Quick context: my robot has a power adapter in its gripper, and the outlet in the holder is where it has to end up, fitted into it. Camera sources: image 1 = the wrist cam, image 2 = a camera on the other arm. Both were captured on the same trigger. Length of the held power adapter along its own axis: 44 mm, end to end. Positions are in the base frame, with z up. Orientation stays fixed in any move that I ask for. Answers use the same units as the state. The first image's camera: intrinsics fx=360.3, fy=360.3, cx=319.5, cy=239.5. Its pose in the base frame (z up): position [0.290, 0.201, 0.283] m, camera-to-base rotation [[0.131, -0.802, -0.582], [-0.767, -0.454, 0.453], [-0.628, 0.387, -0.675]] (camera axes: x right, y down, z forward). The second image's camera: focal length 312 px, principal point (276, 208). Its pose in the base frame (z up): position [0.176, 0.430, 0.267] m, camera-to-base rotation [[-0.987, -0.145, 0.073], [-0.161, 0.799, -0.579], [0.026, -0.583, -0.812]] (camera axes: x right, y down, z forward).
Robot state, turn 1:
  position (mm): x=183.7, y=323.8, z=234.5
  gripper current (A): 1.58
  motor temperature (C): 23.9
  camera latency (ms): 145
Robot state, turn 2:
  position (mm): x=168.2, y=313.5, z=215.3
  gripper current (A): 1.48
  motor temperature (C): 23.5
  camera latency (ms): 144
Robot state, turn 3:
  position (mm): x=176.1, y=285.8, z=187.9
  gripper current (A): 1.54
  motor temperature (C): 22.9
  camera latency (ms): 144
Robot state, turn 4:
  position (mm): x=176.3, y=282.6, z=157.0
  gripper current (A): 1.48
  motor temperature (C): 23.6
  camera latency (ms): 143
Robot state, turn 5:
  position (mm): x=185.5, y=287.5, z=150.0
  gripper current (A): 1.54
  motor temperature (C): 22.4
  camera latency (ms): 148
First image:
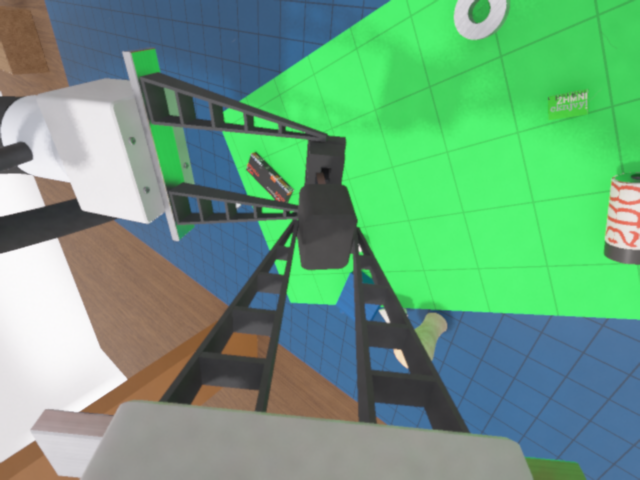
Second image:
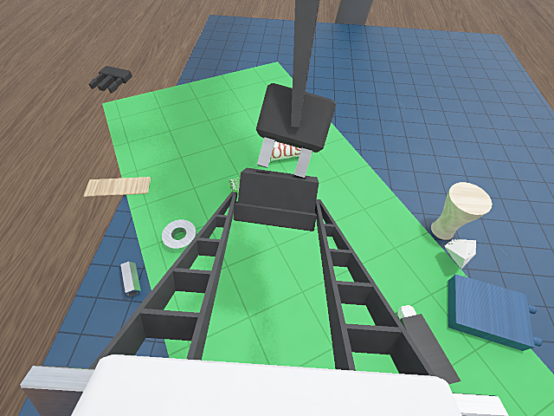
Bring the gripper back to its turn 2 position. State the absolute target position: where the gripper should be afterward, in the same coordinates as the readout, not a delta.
x=168.2, y=313.5, z=215.3
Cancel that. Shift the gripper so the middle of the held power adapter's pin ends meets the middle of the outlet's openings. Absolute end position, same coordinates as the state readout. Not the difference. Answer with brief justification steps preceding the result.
Now at x=185.5, y=287.5, z=150.0
Move by x=0.1, y=-1.5, z=-4.2
x: 185.5 + 0.1 = 185.6
y: 287.5 - 1.5 = 286.0
z: 150.0 - 4.2 = 145.8
So: x=185.6, y=286.0, z=145.8
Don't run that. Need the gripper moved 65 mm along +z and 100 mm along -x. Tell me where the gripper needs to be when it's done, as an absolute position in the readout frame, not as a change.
x=85.5, y=287.5, z=215.0
